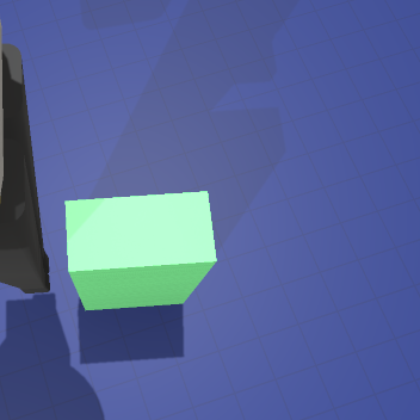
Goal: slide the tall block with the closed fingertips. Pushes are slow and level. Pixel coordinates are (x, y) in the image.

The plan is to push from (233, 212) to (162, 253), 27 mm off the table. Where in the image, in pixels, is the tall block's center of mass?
(135, 262)

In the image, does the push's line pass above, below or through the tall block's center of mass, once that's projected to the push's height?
Through it

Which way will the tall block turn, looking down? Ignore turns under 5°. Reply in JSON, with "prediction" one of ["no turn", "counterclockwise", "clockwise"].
{"prediction": "no turn"}
